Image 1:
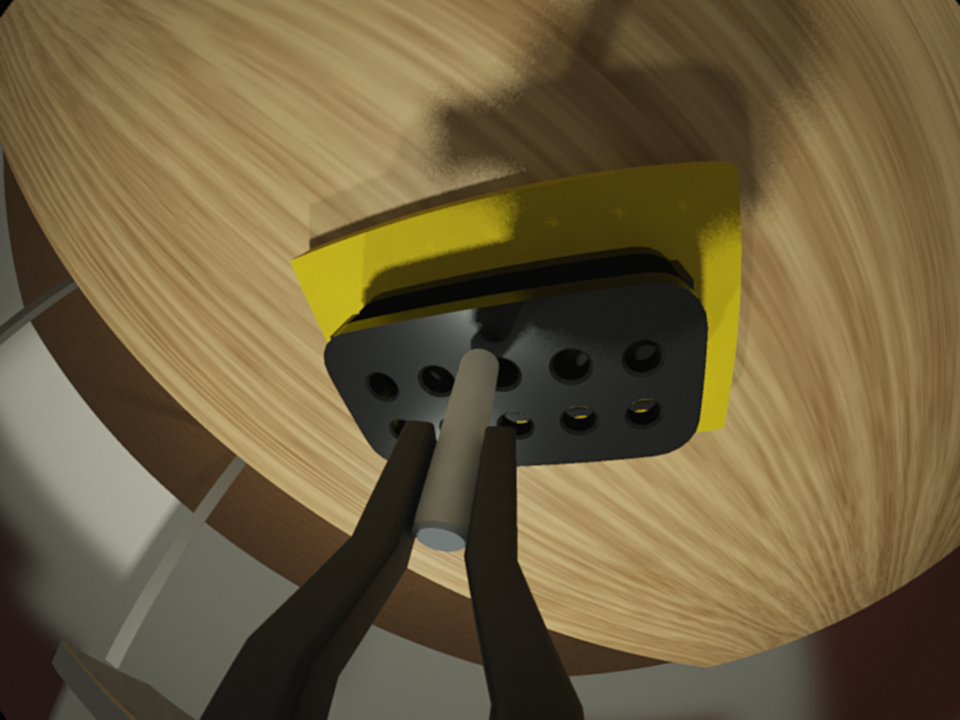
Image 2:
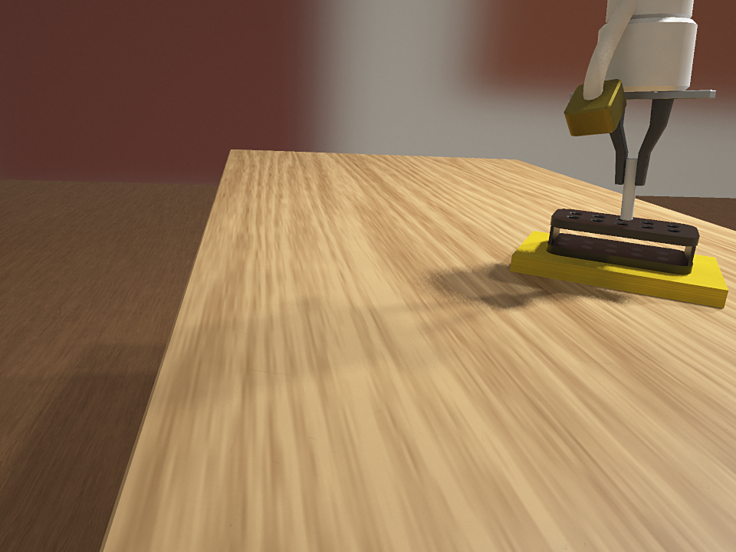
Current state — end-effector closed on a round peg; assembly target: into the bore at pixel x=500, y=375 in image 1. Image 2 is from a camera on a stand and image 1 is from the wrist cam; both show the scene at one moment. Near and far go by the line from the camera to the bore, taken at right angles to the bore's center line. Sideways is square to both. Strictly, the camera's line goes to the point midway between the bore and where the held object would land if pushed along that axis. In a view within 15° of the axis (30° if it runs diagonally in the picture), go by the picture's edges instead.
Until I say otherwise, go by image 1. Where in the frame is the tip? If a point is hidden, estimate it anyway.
(480, 363)
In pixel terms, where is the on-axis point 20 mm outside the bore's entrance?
(487, 420)
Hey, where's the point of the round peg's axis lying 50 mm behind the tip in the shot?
(444, 522)
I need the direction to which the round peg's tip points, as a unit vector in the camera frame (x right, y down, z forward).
[0.12, -0.56, 0.82]
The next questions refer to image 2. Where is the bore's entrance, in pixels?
(622, 223)
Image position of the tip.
(626, 219)
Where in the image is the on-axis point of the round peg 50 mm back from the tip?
(632, 162)
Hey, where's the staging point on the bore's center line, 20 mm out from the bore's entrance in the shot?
(626, 201)
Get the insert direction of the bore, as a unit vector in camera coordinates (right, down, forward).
[-0.06, 0.95, 0.31]
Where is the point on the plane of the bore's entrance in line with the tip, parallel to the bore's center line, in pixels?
(625, 225)
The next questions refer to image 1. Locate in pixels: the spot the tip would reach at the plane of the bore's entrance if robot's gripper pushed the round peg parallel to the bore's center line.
(484, 352)
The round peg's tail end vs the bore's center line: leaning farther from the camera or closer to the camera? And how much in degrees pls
closer, 1°
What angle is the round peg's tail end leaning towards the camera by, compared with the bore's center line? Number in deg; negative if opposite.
1
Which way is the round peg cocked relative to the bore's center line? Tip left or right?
left
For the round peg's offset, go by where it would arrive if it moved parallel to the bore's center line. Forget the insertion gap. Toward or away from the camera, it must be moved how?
Away from the camera
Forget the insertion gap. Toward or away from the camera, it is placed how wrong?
Too much toward the camera
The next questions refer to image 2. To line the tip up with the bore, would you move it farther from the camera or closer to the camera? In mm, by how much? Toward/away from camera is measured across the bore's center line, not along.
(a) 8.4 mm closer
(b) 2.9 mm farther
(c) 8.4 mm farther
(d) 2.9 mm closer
c
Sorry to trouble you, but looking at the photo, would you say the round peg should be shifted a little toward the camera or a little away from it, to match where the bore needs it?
away
